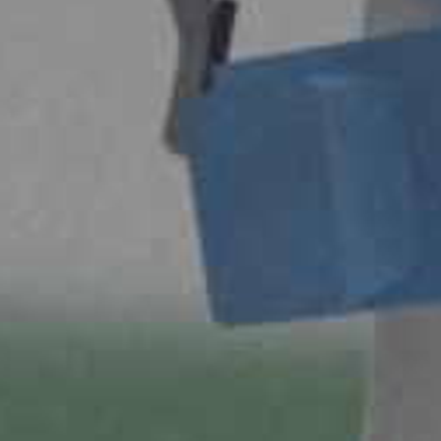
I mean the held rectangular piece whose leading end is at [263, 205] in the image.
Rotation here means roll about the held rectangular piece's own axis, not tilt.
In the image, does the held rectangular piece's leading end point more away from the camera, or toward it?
toward
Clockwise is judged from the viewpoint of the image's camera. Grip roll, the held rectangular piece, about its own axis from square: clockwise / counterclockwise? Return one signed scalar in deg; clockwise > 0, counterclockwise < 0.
-19
